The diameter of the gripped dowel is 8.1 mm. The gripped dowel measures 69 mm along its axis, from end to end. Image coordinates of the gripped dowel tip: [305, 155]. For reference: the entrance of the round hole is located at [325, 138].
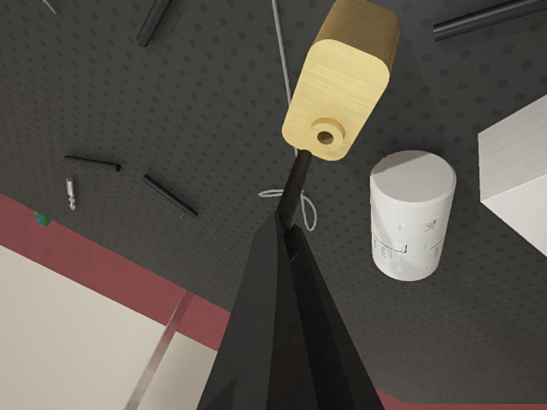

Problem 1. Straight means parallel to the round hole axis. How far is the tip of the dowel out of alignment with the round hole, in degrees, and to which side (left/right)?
1.6 degrees, left
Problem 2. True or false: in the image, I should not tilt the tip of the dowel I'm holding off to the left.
True
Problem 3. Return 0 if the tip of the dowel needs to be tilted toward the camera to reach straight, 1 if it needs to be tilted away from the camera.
0
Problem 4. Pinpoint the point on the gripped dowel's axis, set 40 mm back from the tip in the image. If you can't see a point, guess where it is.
[285, 212]
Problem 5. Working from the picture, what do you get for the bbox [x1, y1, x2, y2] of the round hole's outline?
[317, 131, 333, 144]
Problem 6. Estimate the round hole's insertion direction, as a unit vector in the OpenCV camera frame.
[0.31, -0.74, 0.59]
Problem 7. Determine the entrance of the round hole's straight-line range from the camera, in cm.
19.4 cm
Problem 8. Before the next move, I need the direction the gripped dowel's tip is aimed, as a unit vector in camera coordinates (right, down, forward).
[0.27, -0.70, 0.66]
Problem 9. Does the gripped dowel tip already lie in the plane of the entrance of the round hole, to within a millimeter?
No
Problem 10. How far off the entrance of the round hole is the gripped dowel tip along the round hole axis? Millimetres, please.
17 mm
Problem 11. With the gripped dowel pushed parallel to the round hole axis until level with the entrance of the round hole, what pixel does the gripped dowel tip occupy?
[313, 134]
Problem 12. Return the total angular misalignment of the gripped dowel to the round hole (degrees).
5.2°
